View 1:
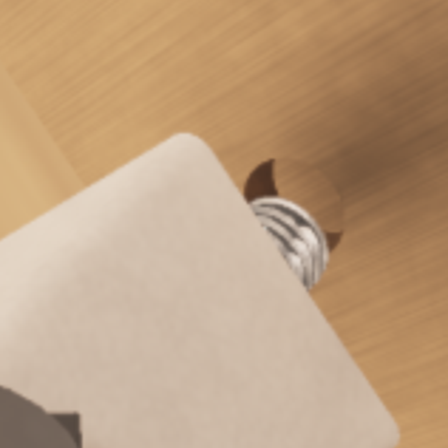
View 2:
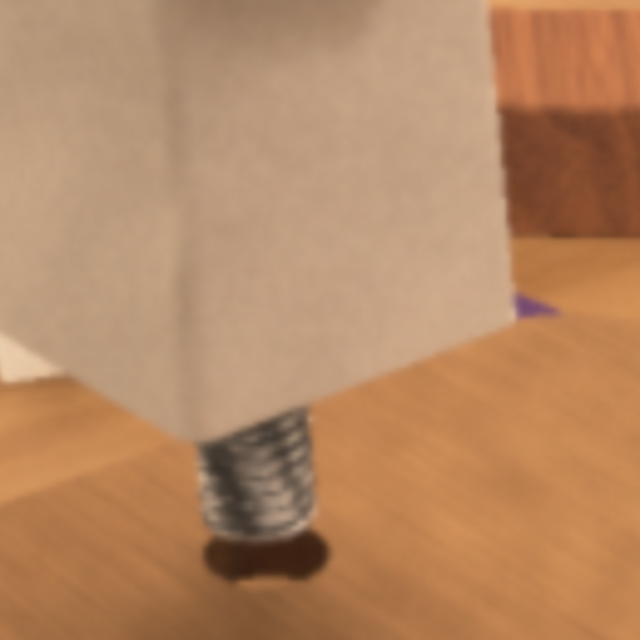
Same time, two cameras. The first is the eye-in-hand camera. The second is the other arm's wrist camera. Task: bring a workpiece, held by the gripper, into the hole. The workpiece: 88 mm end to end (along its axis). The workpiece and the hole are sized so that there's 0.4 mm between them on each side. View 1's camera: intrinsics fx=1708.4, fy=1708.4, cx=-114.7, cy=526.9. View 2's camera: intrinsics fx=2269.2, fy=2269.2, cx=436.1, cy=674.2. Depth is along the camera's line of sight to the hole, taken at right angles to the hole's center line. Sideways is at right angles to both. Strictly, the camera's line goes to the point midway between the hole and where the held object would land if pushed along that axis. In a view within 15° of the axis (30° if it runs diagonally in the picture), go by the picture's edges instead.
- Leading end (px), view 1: (285, 240)
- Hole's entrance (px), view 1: (293, 209)
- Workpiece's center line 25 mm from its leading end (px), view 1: (95, 422)
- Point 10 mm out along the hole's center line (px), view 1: (226, 271)
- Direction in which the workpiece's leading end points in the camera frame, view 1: [0.64, -0.58, 0.50]
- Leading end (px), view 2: (259, 516)
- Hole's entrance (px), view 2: (266, 553)
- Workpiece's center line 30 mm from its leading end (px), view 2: (223, 80)
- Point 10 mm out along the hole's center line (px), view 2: (262, 424)
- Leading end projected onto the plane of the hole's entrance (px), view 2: (261, 563)
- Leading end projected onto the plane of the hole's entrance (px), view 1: (309, 217)
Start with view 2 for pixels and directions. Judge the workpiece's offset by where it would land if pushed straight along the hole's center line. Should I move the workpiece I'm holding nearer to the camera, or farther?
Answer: I should move it farther.
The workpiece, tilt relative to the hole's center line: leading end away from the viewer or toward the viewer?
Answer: Toward
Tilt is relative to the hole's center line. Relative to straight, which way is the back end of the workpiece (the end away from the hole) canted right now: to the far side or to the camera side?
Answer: Far side
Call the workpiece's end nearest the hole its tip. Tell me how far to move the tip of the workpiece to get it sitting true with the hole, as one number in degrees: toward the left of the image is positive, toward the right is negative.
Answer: 2.5°
